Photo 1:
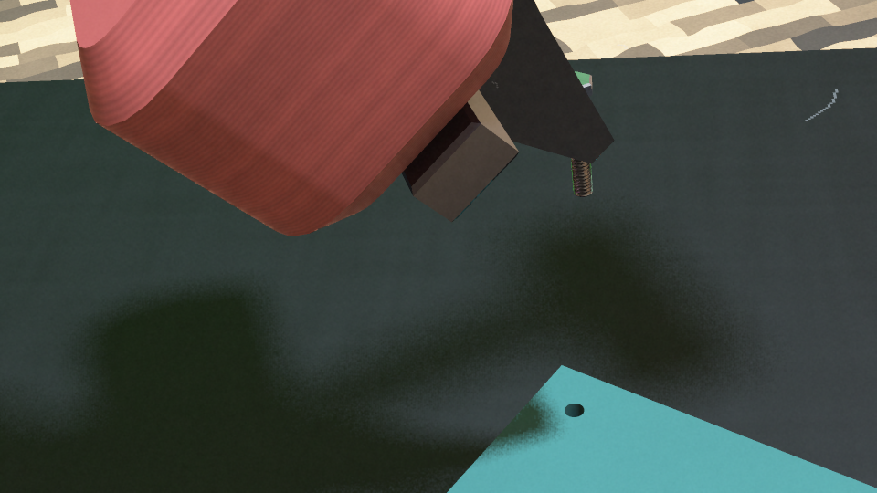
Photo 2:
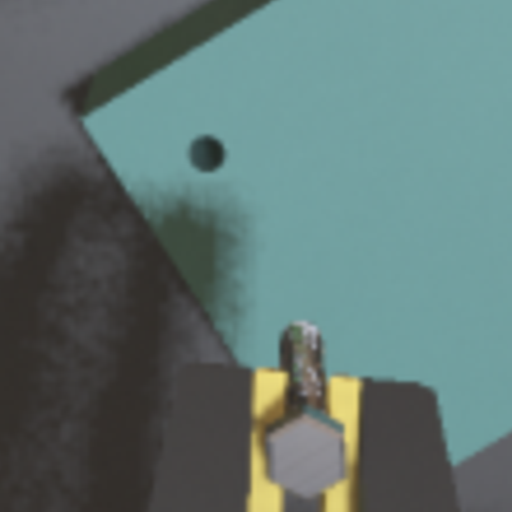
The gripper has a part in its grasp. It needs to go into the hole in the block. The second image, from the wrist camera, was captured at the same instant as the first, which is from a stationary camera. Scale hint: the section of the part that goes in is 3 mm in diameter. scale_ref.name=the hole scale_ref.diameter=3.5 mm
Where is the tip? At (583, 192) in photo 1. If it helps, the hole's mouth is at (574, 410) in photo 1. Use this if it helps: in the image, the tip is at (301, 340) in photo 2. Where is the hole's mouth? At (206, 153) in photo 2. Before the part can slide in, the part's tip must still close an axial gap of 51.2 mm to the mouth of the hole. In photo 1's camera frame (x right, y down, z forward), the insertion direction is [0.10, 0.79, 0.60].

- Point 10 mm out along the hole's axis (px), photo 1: (572, 368)
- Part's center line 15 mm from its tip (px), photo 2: (305, 429)
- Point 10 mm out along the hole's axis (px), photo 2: (205, 182)
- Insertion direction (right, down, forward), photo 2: [-0.01, -0.11, 0.99]
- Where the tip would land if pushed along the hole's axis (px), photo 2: (279, 149)
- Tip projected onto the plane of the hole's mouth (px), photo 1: (593, 433)
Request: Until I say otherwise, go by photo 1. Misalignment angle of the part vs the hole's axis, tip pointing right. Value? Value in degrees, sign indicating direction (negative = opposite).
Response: 1
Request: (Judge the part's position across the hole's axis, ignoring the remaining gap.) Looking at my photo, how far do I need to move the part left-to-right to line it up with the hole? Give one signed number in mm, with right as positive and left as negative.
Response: -3.2 mm
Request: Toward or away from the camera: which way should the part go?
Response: Away from the camera
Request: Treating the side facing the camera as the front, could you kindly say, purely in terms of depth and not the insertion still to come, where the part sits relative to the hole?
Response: In front of it
